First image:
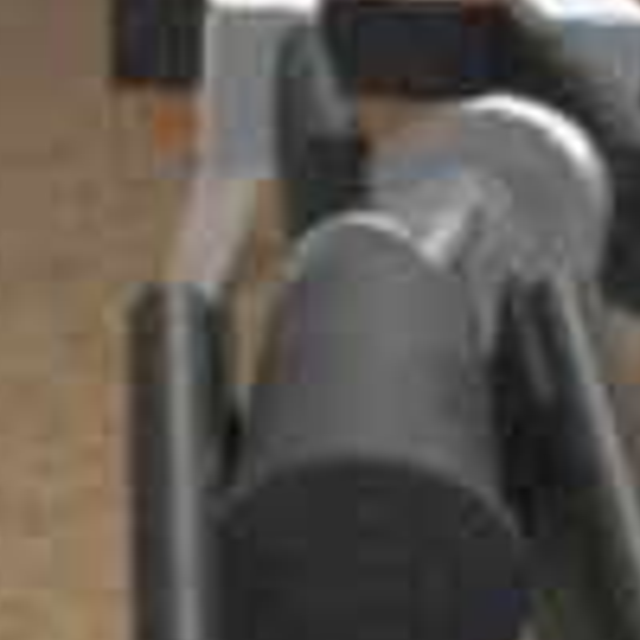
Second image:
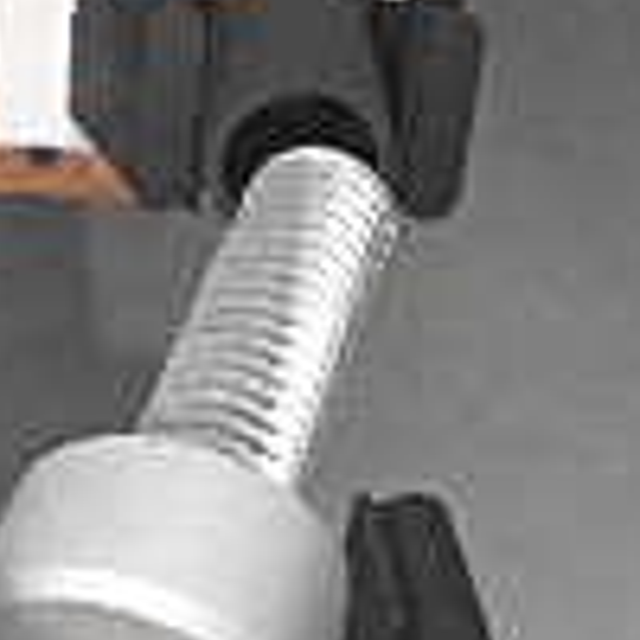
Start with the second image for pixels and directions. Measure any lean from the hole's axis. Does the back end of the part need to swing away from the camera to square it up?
No
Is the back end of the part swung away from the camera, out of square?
Yes
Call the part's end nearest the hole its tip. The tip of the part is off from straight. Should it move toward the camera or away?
away
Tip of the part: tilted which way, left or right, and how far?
18.1° to the right
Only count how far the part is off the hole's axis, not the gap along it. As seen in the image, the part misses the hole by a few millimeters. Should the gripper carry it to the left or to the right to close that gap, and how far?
To the left, 1.8 mm
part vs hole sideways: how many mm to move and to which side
1.8 mm, left
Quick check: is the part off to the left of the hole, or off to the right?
It's off to the right.
